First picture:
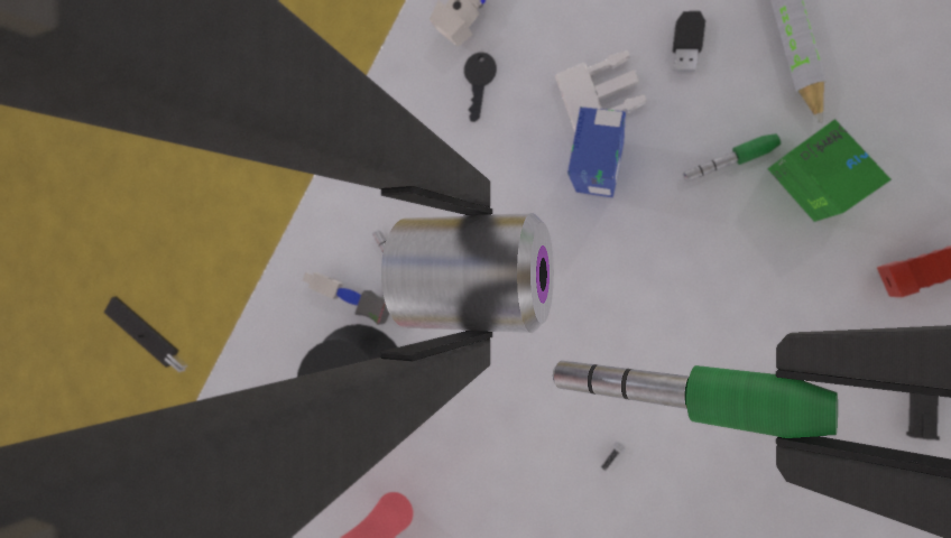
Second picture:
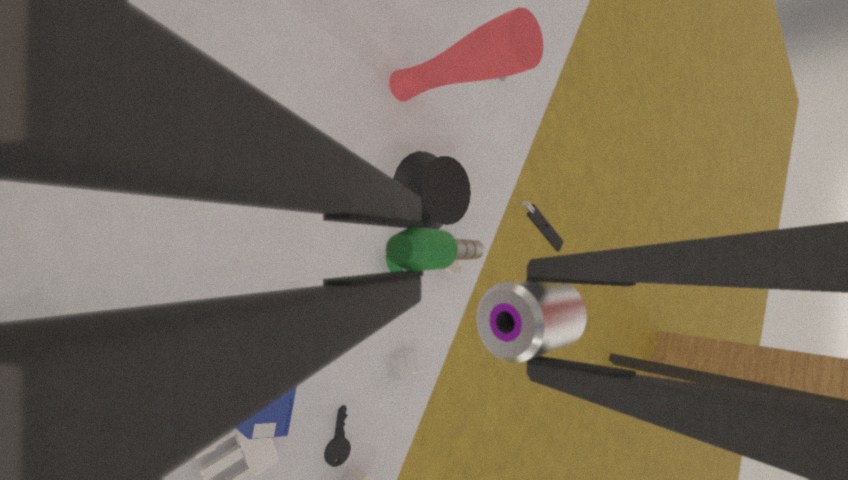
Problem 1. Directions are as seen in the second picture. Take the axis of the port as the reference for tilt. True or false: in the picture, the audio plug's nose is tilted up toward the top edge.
True
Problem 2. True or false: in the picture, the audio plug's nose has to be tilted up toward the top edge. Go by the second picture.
False
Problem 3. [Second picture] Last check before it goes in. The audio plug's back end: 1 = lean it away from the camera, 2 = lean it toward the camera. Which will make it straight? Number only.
1
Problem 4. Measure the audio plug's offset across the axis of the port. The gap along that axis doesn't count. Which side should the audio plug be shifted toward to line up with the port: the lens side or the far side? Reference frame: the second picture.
the lens side
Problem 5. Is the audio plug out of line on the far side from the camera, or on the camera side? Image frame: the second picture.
On the far side from the camera, 8 mm.
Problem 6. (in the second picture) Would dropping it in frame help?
Yes
